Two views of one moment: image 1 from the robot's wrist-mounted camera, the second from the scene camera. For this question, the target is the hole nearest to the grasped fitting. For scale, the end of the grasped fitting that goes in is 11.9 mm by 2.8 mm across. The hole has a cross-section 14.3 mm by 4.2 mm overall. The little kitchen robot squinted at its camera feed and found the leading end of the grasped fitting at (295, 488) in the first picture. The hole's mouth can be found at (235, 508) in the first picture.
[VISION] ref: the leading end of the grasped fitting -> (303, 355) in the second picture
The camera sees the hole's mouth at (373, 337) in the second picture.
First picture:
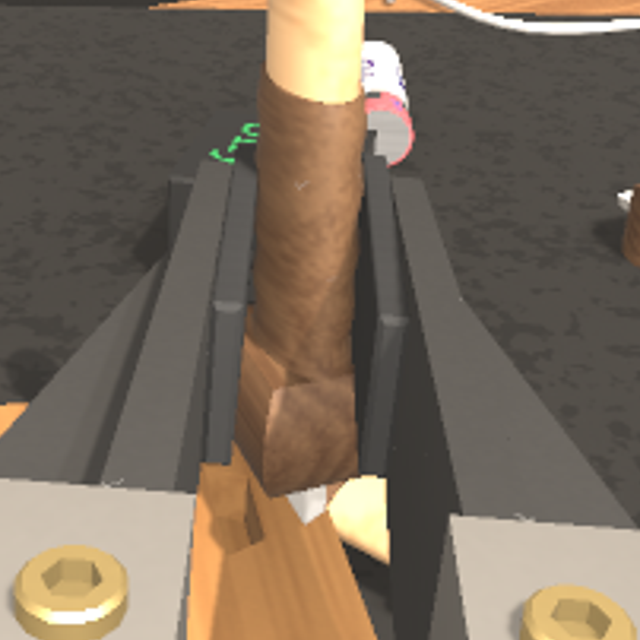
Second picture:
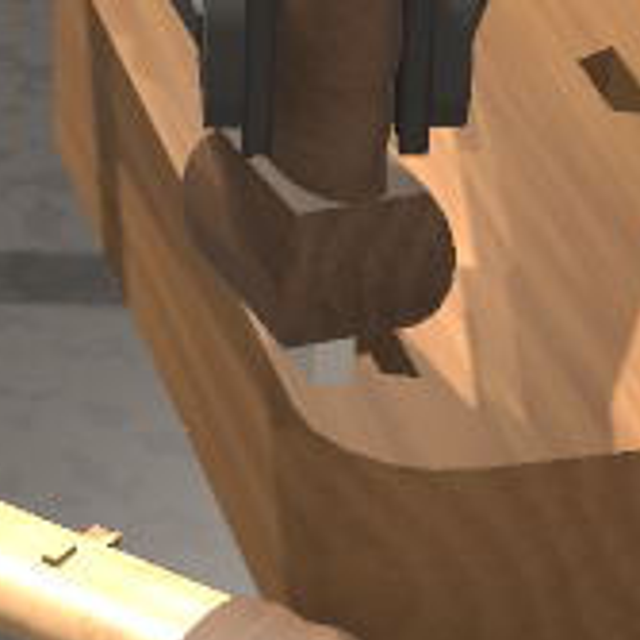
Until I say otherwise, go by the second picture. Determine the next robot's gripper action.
Turn the grasped fitting 10 degrees clockwise, as seen from its top. Move the grasped fitting 5.7 mm to the right and 4.0 mm further from the camera. Then push it straight in.
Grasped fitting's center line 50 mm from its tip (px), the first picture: (313, 25)
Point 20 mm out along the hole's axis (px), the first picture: (245, 337)
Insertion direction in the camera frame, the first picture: [-0.07, 0.92, 0.39]
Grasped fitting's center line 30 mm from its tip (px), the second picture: (336, 23)
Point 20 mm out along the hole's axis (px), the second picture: (388, 122)
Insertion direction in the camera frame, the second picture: [0.01, 0.77, 0.64]
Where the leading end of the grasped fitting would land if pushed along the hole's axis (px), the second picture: (303, 358)
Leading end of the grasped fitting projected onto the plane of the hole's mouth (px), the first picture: (295, 490)
